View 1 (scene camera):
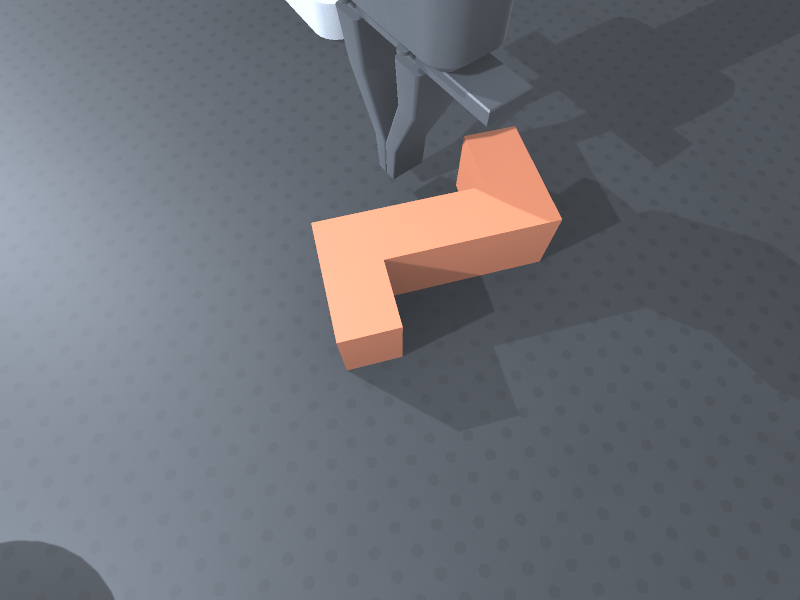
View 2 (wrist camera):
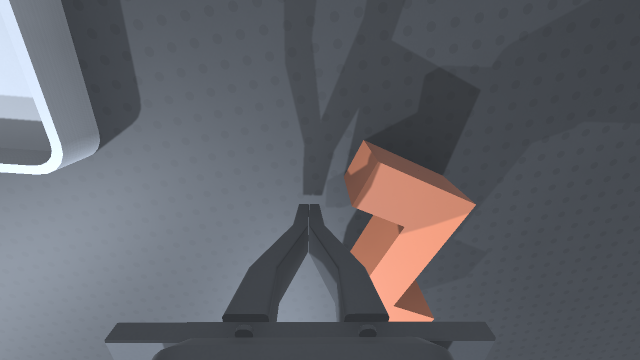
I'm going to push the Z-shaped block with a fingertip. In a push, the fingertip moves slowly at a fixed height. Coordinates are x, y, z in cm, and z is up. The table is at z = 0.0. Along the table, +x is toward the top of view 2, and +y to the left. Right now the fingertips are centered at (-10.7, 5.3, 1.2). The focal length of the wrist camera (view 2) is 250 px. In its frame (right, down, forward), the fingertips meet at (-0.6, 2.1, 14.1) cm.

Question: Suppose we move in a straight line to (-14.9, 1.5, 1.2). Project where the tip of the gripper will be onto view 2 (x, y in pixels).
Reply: (369, 272)

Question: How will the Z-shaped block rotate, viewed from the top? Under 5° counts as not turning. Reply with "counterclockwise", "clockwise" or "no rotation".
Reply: counterclockwise

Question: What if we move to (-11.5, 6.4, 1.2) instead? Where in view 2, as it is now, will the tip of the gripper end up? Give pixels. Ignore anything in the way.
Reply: (288, 230)

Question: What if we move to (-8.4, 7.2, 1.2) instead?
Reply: (270, 181)

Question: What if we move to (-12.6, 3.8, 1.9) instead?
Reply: (335, 251)
